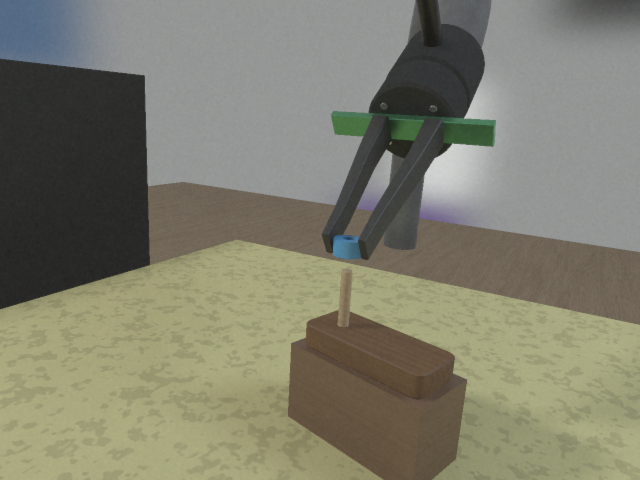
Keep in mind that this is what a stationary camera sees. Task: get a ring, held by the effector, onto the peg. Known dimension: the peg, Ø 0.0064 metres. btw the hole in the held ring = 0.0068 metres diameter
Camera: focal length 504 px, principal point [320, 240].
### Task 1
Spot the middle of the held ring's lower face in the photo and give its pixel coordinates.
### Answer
[348, 255]
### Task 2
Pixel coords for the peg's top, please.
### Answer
[347, 270]
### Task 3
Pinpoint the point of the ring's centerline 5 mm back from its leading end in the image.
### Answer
[348, 246]
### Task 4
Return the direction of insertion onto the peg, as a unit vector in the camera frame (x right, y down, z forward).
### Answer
[-0.06, 0.97, 0.25]
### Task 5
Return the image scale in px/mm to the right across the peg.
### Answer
1.8
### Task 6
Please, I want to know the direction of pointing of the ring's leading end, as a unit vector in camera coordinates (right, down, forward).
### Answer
[-0.06, 0.97, 0.24]
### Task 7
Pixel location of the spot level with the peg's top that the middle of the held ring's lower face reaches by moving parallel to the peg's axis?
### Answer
[347, 270]
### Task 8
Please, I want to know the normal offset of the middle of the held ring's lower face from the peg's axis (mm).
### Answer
0.0
